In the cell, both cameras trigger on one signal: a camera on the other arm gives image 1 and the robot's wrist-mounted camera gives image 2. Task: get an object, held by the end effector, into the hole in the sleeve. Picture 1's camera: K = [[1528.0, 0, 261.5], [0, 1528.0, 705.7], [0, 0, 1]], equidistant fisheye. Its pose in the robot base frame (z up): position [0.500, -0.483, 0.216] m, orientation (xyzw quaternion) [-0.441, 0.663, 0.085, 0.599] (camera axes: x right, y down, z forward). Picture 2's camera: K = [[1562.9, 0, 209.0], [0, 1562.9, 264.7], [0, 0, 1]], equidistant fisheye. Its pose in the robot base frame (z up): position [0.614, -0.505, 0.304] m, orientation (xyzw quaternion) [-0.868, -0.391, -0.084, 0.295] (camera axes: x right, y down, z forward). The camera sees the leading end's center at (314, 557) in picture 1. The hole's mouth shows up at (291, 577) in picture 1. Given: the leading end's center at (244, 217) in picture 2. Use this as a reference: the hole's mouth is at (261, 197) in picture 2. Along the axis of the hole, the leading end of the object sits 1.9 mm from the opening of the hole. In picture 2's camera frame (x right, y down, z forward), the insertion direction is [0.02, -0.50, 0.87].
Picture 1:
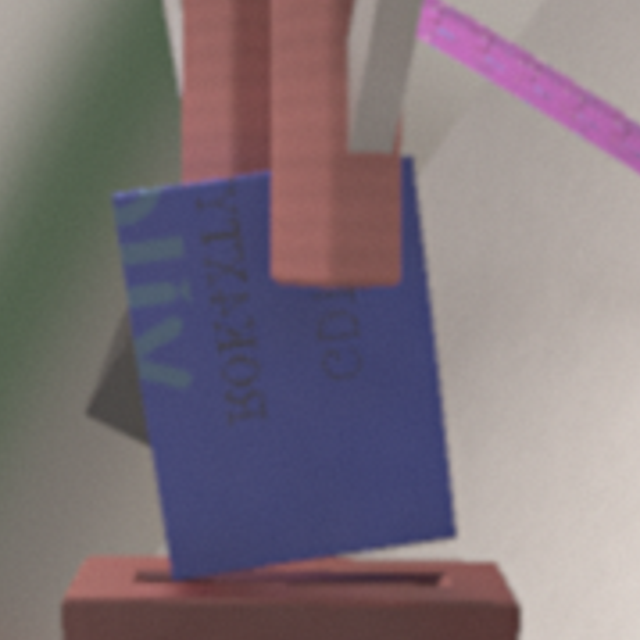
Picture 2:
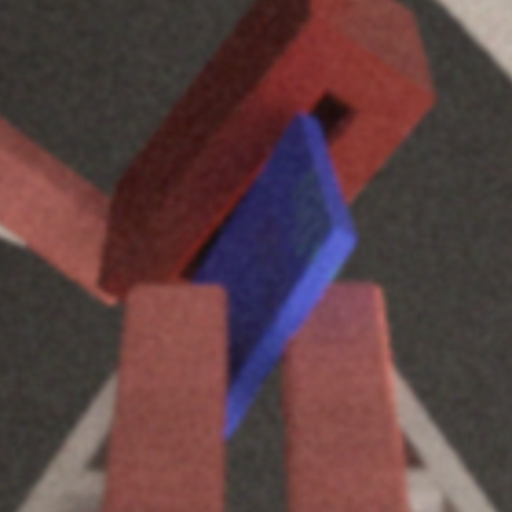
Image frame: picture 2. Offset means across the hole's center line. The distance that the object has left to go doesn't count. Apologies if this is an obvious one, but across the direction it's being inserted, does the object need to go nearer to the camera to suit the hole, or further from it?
nearer
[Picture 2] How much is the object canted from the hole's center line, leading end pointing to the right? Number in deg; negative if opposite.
-3
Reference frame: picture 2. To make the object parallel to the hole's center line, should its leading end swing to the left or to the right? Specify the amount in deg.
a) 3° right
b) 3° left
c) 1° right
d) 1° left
a
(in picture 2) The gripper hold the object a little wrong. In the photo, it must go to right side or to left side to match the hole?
Right side
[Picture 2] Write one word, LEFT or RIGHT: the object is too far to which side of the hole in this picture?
LEFT
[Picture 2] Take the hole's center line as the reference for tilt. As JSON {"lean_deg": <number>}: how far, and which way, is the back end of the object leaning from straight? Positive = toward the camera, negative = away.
{"lean_deg": 8}
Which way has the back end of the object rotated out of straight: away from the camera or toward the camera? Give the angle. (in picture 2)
Toward the camera, 8°
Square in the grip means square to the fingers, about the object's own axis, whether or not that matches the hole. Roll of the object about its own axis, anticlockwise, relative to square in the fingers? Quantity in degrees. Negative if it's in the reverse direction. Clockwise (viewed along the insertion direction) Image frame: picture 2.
-31
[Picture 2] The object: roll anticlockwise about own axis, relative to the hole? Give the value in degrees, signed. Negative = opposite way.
5
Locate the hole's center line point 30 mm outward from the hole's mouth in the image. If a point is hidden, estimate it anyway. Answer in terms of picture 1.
(295, 216)
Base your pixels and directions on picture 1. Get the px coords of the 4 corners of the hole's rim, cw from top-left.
(145, 571), (438, 574), (442, 583), (141, 580)
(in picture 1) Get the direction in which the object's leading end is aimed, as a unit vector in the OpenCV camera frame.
[0.14, 0.93, 0.35]
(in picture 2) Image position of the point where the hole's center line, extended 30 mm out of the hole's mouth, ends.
(262, 365)
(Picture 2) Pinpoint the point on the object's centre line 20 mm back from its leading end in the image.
(257, 297)
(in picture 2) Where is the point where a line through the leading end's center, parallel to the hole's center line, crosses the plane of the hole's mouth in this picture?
(244, 208)
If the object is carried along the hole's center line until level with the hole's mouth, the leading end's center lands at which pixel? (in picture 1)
(314, 579)
